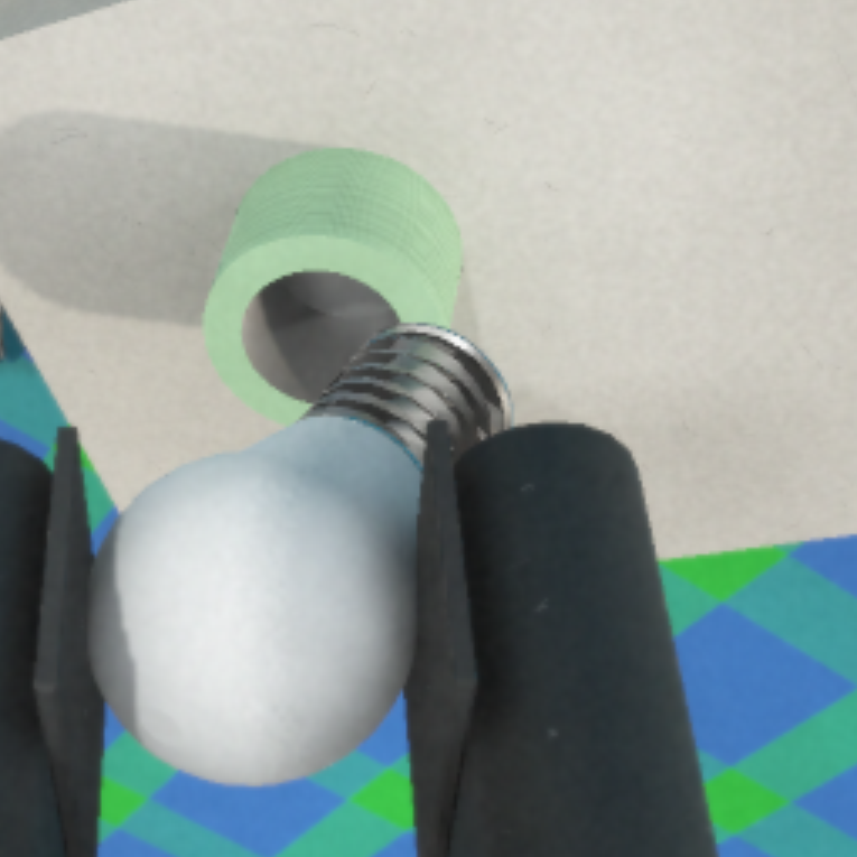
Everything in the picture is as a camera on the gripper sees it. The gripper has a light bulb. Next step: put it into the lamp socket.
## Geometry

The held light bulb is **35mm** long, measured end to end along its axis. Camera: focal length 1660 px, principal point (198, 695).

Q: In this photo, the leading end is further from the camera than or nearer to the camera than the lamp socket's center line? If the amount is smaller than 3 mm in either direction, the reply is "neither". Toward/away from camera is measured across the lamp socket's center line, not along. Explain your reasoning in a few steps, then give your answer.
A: Leading end at (436, 395), lamp socket at (322, 340)
Gap along the axis ≈ 16.5 mm
Pushed straight in, it lands at (462, 252)
Its miss has a component of 114.6 px nearer to the camera
Scale that way ≈ 10.8 px/mm
Offset = 114.6 / 10.8 = 10.6 mm
Answer: nearer

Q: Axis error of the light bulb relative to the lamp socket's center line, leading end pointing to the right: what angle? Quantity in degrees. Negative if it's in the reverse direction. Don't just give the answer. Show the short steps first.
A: Leading end at (436, 395)
30 mm back along its center line: (204, 674)
If it were straight, that would be at (374, 734)
The difference has a component of 178.8 px to the left
At about 17.55 px/mm, that's 178.8 / 17.55 = 10.2 mm
Its back end leans asin(10.2 / 30) = 20° that way, so its leading end points to the right
Answer: 20
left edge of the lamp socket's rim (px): (241, 323)
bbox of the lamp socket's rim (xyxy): [241, 270, 405, 405]
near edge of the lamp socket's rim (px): (335, 272)
